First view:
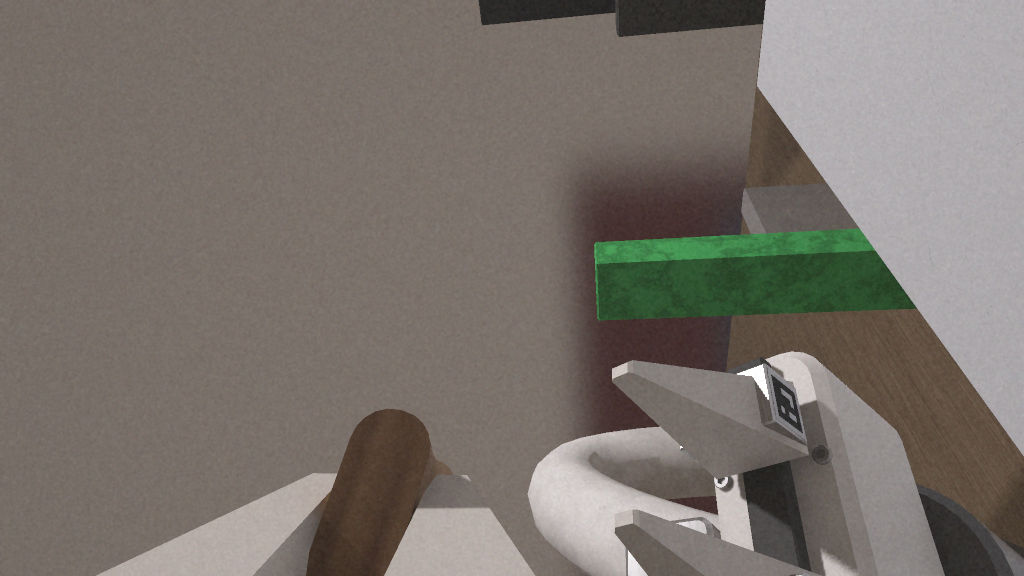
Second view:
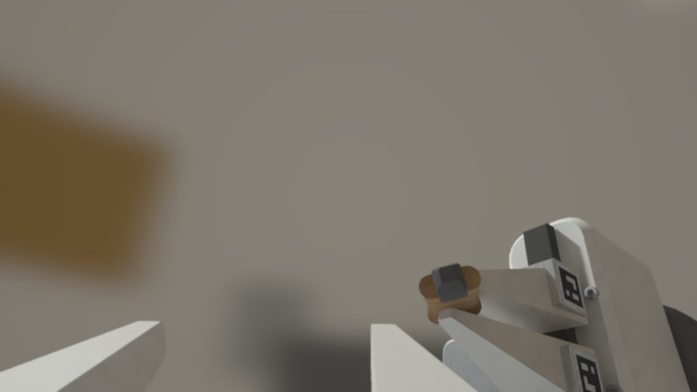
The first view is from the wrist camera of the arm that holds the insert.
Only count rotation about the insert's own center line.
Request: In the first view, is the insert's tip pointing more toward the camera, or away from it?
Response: away
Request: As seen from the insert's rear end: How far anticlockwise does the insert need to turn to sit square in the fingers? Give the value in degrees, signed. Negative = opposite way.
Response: 13
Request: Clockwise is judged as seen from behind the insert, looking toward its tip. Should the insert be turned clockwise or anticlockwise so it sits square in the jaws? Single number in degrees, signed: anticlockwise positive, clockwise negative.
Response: 13
